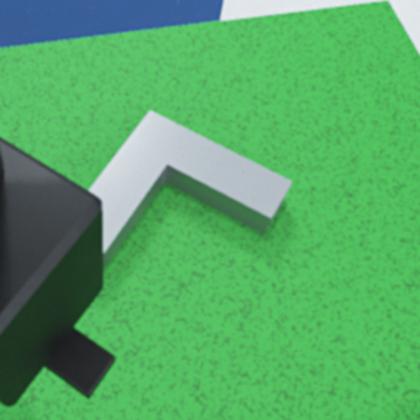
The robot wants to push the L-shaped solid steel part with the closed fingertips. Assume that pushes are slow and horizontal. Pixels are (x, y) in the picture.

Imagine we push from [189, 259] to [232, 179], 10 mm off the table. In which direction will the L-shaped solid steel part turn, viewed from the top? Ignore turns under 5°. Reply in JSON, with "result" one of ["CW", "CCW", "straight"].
{"result": "CCW"}

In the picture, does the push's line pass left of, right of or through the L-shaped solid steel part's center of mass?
Right of it

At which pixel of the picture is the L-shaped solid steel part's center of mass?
[166, 185]

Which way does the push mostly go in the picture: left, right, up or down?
up
